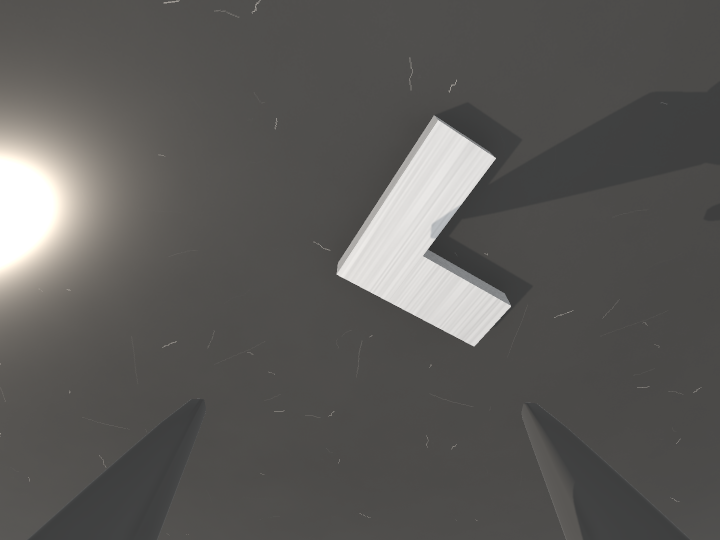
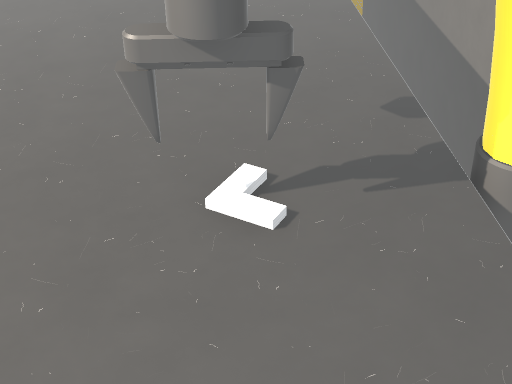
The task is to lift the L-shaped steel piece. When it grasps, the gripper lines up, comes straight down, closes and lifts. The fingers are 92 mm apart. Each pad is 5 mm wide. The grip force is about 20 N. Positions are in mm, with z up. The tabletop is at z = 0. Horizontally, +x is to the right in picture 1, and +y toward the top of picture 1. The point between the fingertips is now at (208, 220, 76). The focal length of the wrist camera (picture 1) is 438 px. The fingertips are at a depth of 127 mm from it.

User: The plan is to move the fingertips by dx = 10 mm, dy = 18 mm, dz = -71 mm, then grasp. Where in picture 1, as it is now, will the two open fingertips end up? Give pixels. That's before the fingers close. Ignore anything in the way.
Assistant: (278, 245) and (501, 247)

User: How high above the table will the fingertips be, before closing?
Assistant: 6 mm

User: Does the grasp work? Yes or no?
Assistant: Yes
